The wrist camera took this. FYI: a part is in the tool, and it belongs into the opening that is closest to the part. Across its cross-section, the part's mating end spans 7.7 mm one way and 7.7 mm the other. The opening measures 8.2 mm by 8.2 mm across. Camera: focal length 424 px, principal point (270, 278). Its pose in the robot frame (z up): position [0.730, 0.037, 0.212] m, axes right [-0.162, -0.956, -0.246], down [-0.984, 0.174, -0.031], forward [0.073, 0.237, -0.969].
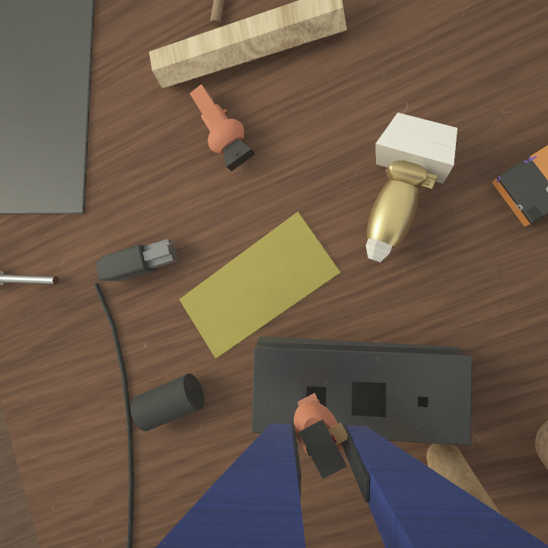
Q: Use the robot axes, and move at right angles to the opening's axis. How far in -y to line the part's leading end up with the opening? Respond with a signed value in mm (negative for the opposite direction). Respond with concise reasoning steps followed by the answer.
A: Move right ≈ 2.3 mm, along [-0.17, -0.97, -0.15]
Move down in the image ≈ -1.3 mm, along [-0.99, 0.17, 0.00]
y: 2.3 × -0.97 + -1.3 × 0.17 = -2.5 mm
Answer: +2.5
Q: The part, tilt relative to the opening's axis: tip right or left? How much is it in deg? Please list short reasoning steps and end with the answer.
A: Tip at (310, 405)
30 mm back along its center line: (317, 431)
If it were straight, that would be at (310, 430)
The difference has a component of 7.7 px right
At about 3.08 px/mm, that's 7.7 / 3.08 = 2.5 mm
Its back end leans asin(2.5 / 30) = 5° that way, so its tip points left
Answer: 5° left
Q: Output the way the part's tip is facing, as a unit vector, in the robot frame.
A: [0.05, 0.23, -0.97]
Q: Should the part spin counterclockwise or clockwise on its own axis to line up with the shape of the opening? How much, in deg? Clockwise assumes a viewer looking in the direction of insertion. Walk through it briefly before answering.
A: Across its tip, its midline runs from (302, 410) to (319, 401)
Matched to the opening, that would run from (300, 405) to (320, 405)
So it's rolled about 29° counterclockwise
Answer: 29° clockwise
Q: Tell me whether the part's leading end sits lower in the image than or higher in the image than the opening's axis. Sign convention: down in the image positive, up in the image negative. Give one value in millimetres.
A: +1.3
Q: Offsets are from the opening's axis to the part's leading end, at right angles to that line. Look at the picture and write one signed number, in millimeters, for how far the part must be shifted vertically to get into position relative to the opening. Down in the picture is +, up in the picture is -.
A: -1.3 mm
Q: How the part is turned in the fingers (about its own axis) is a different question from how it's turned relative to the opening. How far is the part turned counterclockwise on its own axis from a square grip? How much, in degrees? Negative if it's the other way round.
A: +29
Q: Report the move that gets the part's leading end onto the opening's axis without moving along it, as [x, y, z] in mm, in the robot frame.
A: [0.9, -2.5, -0.3]
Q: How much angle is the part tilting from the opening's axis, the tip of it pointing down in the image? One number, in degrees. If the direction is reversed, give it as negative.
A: -1
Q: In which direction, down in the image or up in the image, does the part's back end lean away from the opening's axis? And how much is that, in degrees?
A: 1° down
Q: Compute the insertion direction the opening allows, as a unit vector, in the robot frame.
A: [0.03, 0.15, -0.99]
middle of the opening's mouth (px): (316, 396)
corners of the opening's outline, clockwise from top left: (306, 386), (326, 387), (326, 407), (306, 406)
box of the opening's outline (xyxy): [306, 386, 326, 407]
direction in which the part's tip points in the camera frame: [0.02, 0.02, 1.00]
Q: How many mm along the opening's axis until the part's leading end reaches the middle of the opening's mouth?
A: Can't tell exactly from nearly end-on: roughly 1 to 21 mm. A look from the side would settle it.
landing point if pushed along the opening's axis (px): (310, 399)
